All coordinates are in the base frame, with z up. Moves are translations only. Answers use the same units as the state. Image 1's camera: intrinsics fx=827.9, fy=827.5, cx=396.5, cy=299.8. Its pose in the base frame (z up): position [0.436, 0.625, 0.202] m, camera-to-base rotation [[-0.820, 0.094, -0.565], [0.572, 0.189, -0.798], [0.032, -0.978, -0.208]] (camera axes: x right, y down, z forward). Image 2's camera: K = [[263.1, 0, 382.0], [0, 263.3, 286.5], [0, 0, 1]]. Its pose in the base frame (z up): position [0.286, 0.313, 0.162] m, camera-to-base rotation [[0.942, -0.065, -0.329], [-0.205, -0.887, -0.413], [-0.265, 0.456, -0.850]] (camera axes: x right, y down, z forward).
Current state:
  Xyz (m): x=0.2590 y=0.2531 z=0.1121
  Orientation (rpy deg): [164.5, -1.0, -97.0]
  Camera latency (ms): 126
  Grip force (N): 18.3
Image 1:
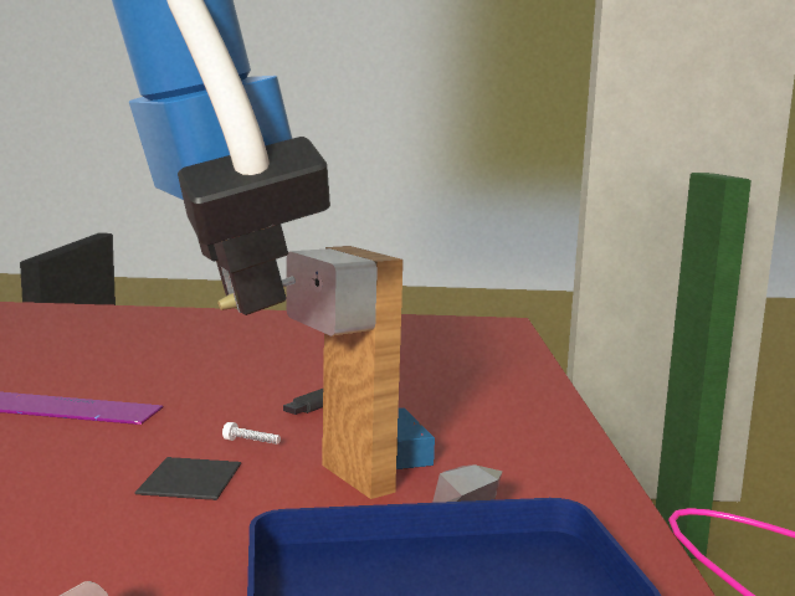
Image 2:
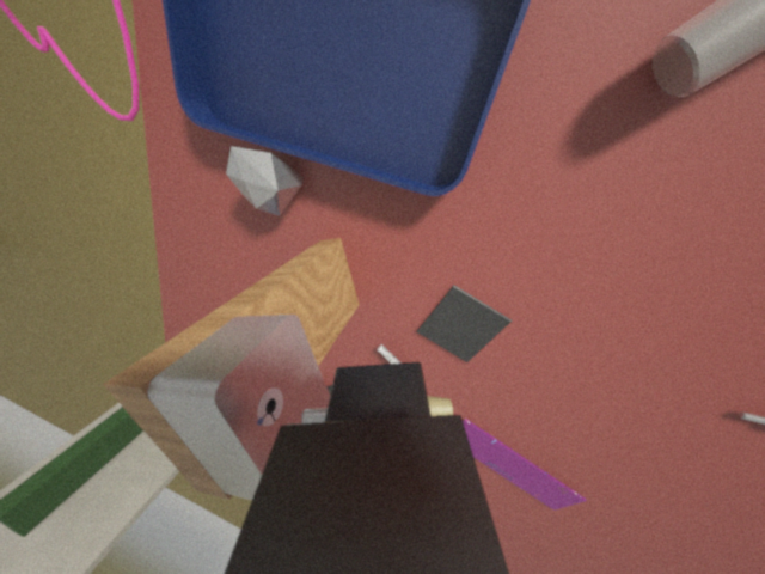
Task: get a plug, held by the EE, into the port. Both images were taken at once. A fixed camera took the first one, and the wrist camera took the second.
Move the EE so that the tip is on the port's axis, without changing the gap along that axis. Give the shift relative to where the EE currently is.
x=0.0000 y=-0.0008 z=-0.0029

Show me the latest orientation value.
[164.5, -1.0, -97.0]

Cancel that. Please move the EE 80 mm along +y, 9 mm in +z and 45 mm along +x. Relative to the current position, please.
x=0.0450 y=0.0800 z=0.0090
